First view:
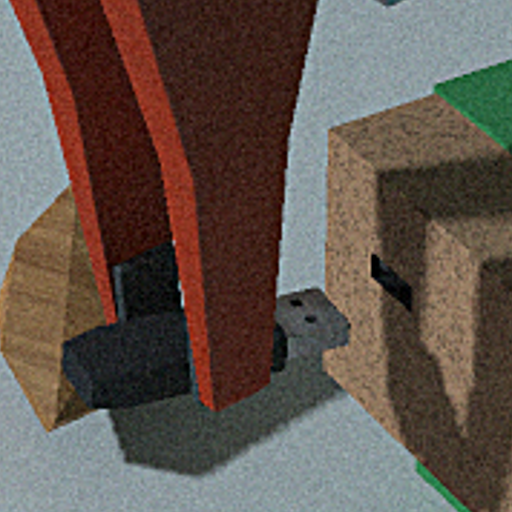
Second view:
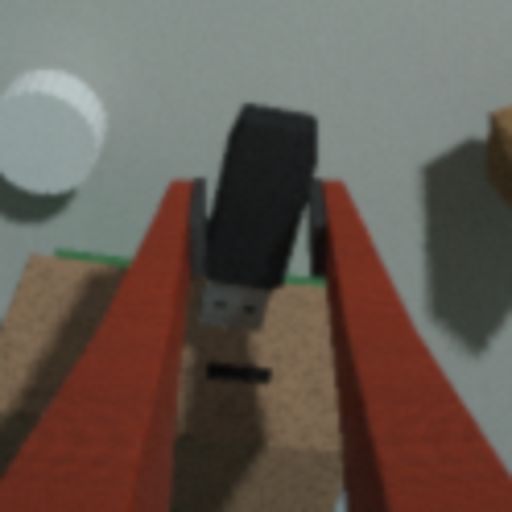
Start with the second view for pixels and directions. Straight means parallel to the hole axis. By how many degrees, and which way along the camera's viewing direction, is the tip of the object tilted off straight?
3° away from the camera
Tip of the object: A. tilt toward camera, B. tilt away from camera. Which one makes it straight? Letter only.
A
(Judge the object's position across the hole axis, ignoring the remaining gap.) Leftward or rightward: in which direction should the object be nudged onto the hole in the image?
Rightward
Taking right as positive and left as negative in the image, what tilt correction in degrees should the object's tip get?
6°
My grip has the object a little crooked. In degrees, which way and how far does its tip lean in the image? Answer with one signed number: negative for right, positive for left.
6°
